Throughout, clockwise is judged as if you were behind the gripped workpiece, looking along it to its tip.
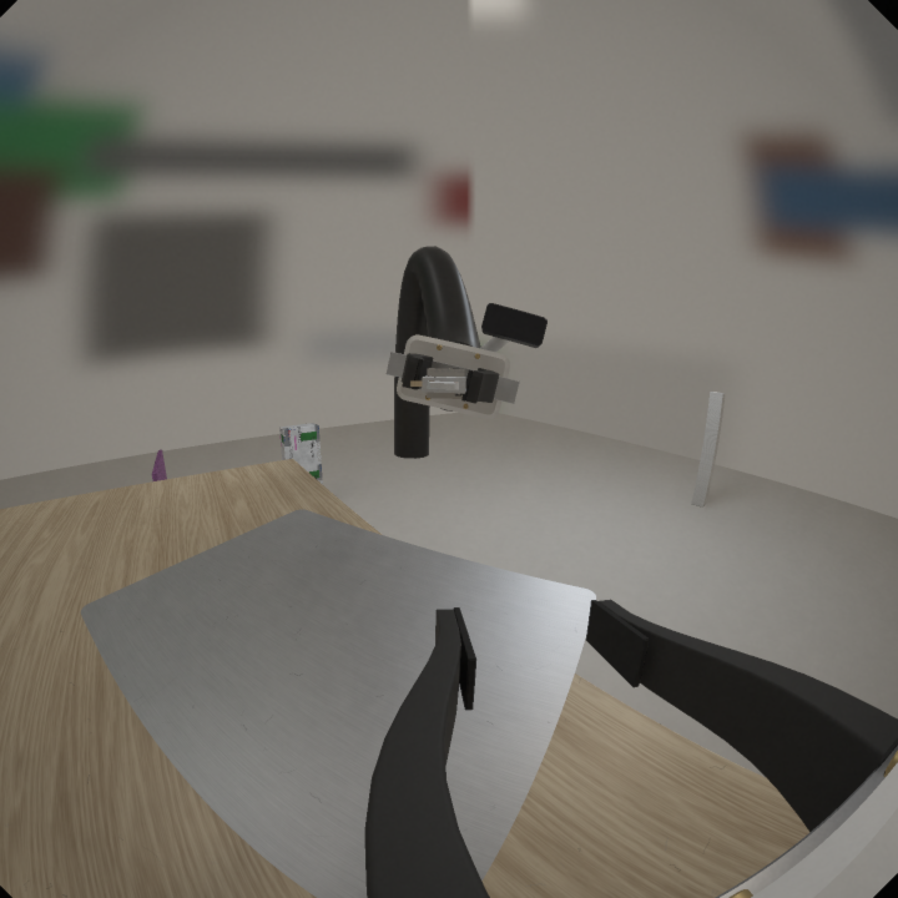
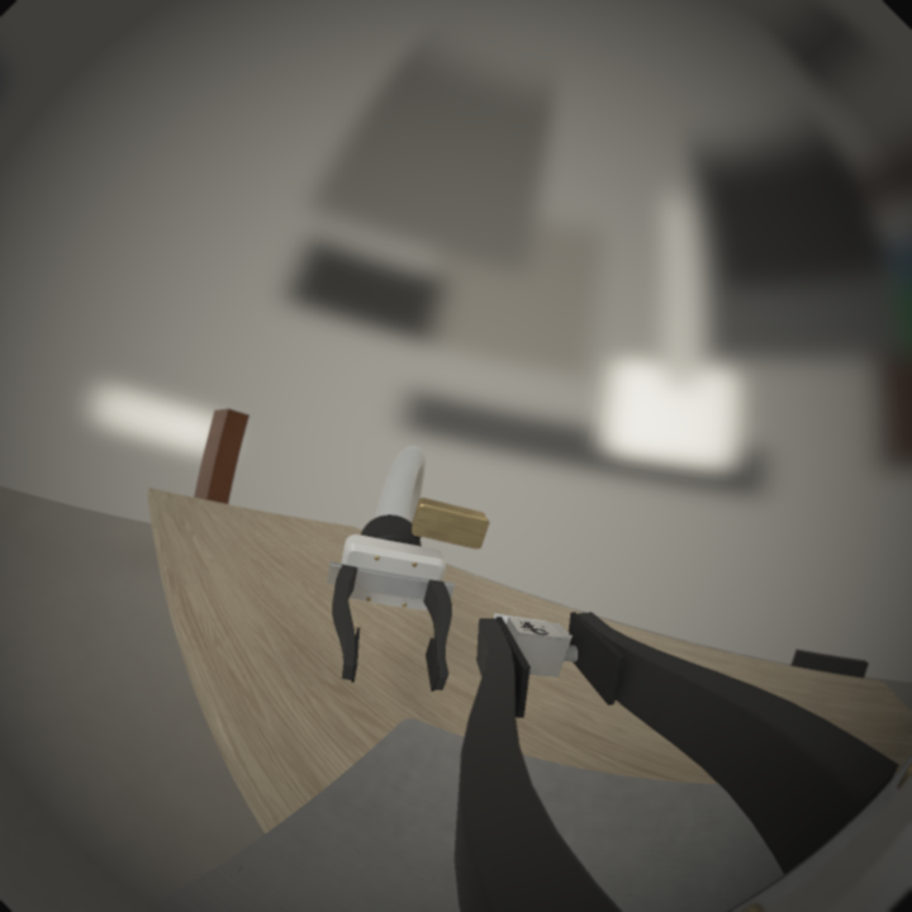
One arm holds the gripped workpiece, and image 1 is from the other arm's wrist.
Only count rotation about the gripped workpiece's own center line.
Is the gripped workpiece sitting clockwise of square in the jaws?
Yes

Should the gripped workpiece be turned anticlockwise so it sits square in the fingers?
Yes
